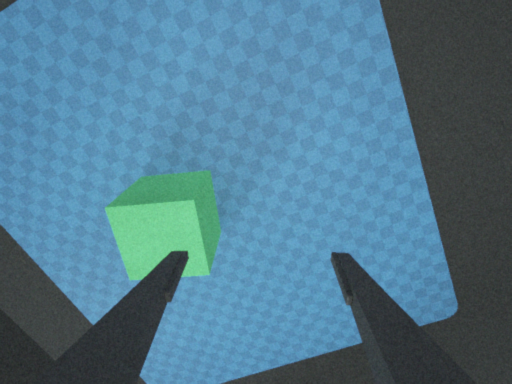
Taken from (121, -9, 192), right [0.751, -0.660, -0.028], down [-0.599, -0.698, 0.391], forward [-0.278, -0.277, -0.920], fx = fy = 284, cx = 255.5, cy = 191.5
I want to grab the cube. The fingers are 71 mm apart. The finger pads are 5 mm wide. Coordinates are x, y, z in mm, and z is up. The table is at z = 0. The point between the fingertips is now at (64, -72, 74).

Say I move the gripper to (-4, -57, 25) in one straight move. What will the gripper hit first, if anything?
The cube
